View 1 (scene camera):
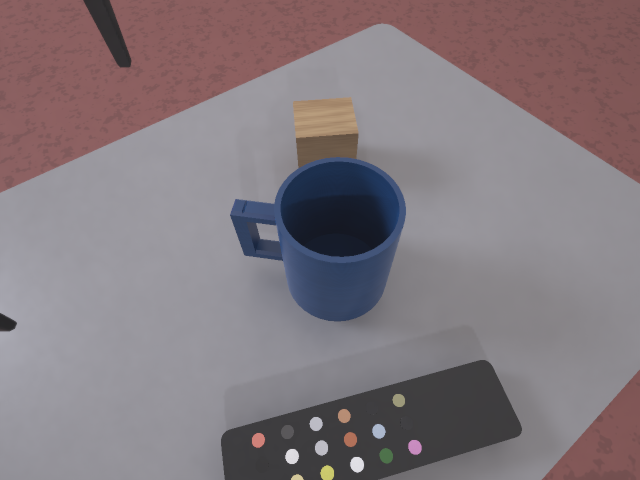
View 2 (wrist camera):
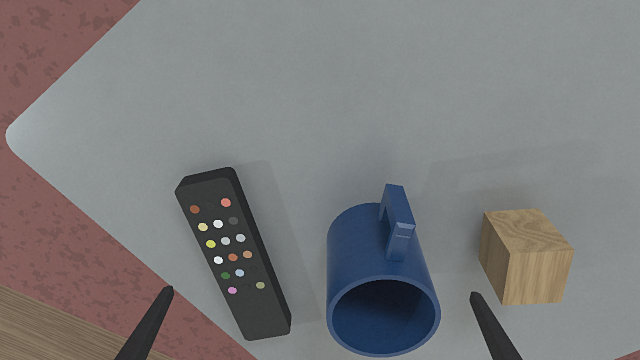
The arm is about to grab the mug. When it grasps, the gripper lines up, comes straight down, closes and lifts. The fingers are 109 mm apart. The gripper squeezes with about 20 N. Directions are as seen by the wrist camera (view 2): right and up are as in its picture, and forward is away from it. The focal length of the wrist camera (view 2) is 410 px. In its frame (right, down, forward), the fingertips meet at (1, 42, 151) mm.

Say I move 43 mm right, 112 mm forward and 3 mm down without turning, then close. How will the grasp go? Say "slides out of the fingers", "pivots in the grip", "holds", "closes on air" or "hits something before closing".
holds

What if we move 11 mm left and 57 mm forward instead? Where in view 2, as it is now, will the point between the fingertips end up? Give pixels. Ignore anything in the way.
(300, 262)

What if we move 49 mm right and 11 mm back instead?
(465, 302)

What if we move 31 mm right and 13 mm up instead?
(405, 258)

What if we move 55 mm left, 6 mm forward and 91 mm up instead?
(175, 51)

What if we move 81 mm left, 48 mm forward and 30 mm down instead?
(153, 328)

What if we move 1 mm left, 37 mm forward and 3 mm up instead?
(319, 264)

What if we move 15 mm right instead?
(363, 292)

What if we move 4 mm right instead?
(332, 293)
